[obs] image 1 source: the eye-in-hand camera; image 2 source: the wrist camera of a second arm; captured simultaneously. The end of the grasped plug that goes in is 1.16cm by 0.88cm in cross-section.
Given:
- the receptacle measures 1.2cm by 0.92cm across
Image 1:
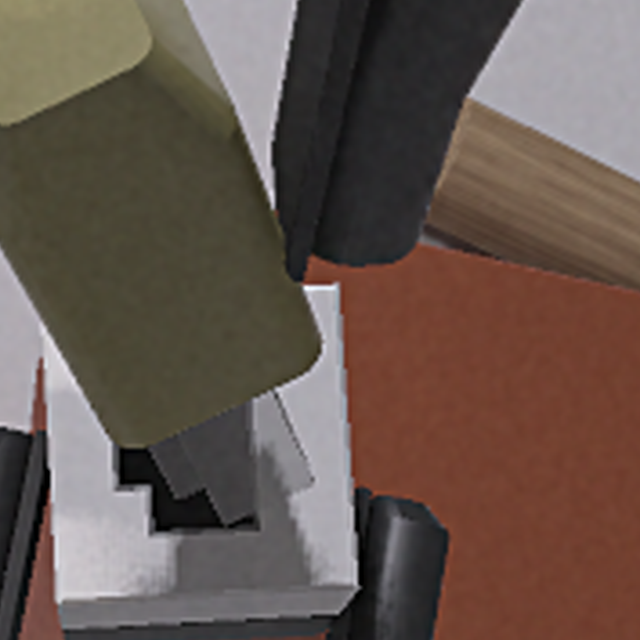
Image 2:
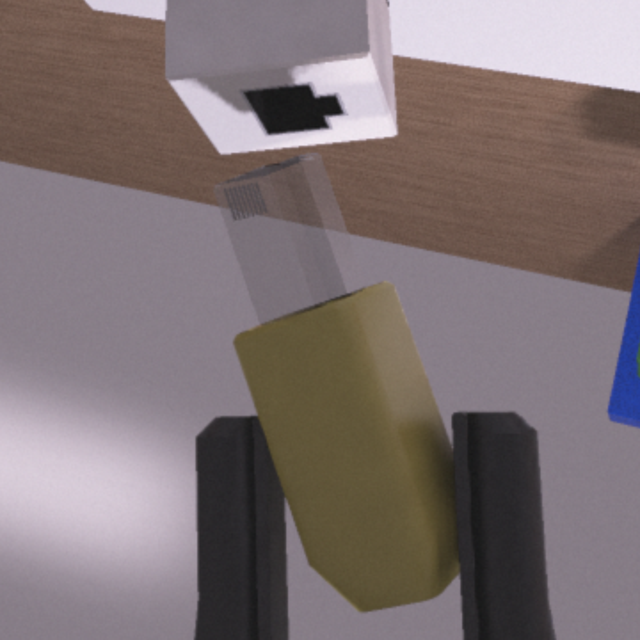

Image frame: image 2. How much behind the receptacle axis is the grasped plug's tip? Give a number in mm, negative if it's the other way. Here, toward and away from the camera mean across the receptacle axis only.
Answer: -0.5
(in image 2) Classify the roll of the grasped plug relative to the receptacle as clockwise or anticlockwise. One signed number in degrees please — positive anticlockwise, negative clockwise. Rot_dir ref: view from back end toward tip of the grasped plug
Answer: 19
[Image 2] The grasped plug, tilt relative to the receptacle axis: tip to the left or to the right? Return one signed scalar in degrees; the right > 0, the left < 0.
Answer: -18
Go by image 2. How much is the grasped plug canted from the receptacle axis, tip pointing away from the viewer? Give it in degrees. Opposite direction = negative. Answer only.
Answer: -16
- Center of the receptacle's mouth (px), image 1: (198, 443)
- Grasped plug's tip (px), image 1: (240, 437)
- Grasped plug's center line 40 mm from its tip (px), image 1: (72, 82)
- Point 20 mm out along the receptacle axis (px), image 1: (209, 385)
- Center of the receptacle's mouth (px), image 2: (287, 110)
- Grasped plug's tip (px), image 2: (264, 170)
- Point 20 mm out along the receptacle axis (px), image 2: (293, 291)
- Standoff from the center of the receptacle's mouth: 7.1 mm
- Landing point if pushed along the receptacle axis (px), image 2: (263, 108)
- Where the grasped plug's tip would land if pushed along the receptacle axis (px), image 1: (235, 456)
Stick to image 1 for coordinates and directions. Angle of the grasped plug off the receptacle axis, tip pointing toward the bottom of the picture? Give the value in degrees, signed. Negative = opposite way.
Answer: 18
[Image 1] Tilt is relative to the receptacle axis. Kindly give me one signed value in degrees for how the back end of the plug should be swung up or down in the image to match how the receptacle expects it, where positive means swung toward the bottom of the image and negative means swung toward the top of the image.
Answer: +18°
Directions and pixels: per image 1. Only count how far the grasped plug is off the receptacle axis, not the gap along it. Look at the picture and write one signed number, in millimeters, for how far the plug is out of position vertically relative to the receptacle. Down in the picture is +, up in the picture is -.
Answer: +0.9 mm
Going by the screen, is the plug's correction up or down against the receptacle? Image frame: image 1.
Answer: The correction is up on the screen.
